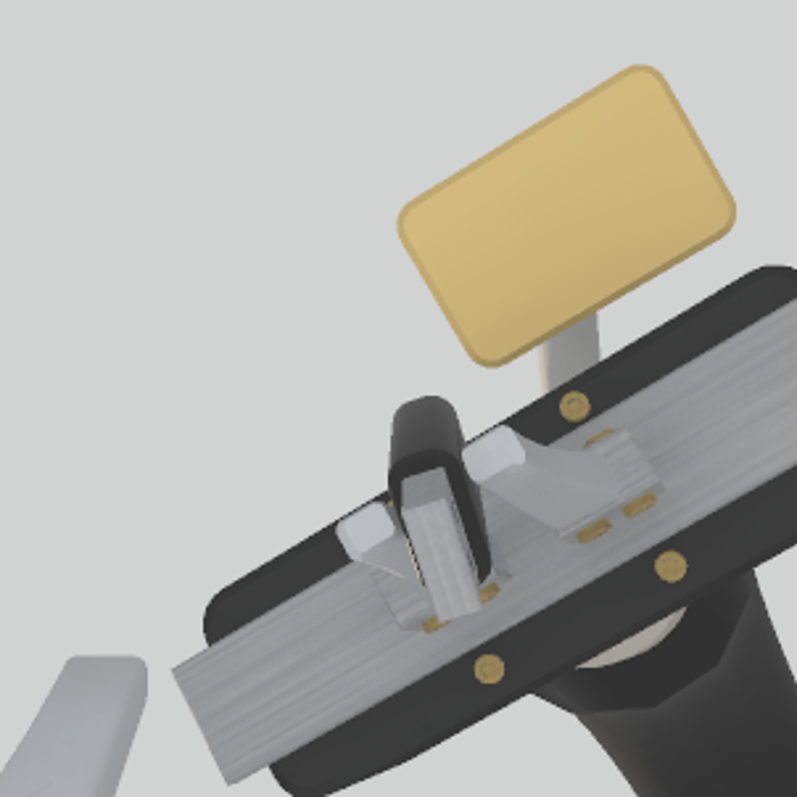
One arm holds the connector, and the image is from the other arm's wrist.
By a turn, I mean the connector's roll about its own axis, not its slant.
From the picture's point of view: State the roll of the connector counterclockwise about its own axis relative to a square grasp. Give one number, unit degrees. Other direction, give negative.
-14
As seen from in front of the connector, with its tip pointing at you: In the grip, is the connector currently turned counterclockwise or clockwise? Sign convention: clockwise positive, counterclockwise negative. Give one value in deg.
14
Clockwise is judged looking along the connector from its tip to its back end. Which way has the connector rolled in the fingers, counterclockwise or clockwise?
Clockwise
